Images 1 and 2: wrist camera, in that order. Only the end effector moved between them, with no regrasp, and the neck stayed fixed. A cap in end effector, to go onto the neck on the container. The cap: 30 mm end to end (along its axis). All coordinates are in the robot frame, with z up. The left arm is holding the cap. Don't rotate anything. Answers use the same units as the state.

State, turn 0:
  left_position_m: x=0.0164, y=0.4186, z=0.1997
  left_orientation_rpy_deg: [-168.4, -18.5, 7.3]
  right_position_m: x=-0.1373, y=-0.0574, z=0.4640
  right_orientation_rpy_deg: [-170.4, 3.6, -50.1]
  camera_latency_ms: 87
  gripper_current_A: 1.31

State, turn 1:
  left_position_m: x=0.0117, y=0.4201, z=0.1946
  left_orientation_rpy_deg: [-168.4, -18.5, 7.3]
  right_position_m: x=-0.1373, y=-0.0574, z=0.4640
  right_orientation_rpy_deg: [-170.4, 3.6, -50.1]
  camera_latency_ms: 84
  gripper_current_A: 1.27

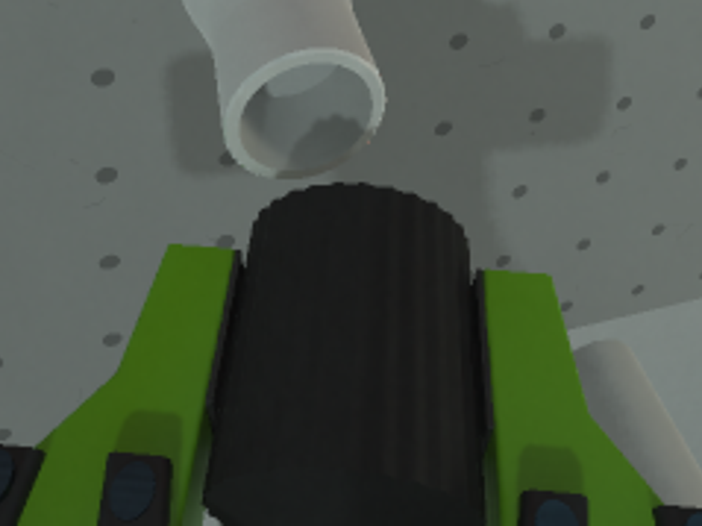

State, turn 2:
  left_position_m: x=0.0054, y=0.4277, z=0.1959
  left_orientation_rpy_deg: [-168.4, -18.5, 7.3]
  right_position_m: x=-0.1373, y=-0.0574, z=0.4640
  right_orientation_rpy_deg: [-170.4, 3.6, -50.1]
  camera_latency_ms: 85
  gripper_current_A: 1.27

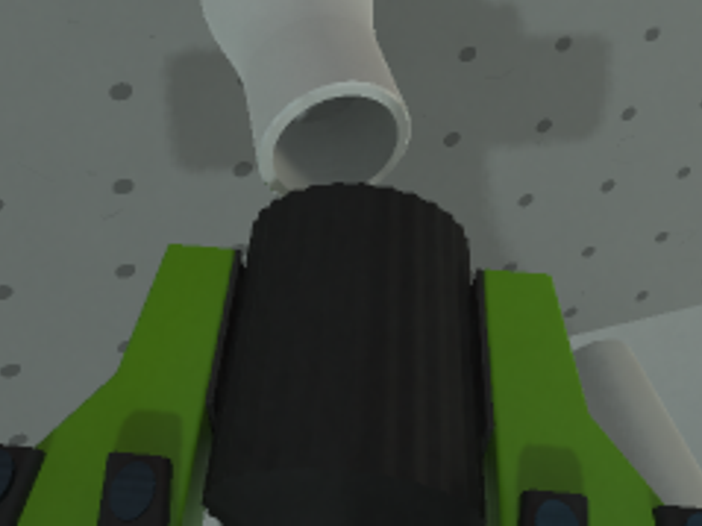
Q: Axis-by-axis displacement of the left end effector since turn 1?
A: x=-0.0063, y=0.0076, z=0.0013
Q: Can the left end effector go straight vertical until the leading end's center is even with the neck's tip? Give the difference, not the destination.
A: x=0.0000, y=0.0000, z=-0.0132
